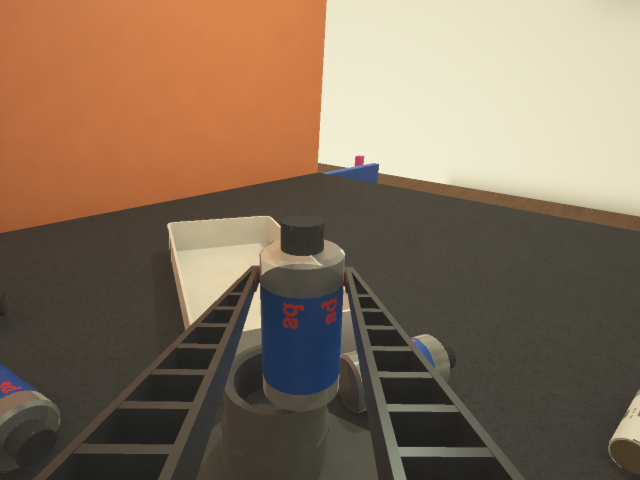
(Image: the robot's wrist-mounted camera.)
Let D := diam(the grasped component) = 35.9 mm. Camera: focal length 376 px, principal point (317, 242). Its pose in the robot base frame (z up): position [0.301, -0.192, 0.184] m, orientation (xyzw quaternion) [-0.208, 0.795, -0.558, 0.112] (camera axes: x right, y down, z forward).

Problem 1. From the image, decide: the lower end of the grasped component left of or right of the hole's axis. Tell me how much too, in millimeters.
right, 12.0 mm
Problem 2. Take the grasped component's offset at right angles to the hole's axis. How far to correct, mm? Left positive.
12.0 mm
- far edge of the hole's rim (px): (278, 348)
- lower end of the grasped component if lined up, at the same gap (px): (276, 371)
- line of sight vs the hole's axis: 50 degrees
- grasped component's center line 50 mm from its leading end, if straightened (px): (305, 293)
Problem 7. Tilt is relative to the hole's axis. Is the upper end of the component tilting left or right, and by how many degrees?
Left, 2 degrees
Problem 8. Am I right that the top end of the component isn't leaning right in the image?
Yes
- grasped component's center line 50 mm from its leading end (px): (301, 291)
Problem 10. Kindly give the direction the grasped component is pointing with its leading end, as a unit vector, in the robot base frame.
[-0.05, 0.02, -1.00]
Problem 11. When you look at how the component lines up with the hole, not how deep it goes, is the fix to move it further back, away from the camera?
Yes
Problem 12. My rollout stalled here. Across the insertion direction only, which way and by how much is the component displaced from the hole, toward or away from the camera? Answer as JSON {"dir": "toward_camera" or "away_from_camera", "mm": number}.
{"dir": "toward_camera", "mm": 10.7}
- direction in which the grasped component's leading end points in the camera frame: [-0.02, 0.95, 0.32]
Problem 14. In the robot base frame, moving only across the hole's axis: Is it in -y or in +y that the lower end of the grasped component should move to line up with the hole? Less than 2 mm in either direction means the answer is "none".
-y
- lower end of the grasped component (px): (301, 386)
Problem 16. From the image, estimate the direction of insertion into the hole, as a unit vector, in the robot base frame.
[0.00, 0.00, -1.00]
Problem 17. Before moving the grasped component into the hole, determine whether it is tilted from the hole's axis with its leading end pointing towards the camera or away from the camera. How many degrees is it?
towards, 2 degrees
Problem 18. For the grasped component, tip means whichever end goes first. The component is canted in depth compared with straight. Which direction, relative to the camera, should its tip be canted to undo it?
Away from the camera
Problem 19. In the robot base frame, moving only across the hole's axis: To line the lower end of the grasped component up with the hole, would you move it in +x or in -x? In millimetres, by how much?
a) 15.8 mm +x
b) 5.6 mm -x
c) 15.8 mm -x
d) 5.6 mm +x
a
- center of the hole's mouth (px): (276, 374)
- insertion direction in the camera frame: [-0.05, 0.93, 0.35]
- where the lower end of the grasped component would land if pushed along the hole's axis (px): (301, 389)
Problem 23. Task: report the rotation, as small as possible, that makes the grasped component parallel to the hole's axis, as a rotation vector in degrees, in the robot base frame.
[-1, -3, 0]
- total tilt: 3 degrees
